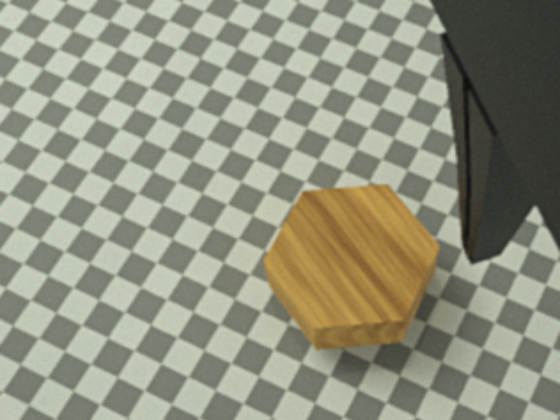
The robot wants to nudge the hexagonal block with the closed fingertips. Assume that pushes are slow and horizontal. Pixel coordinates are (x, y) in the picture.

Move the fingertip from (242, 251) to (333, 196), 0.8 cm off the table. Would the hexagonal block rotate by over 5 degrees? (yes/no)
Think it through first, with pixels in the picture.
In the picture, it goes mostly right.
The center of mass is at (352, 266).
The push's line passes above the center of mass.
Pushing right, above the center of mass, turns it clockwise.
Answer: yes
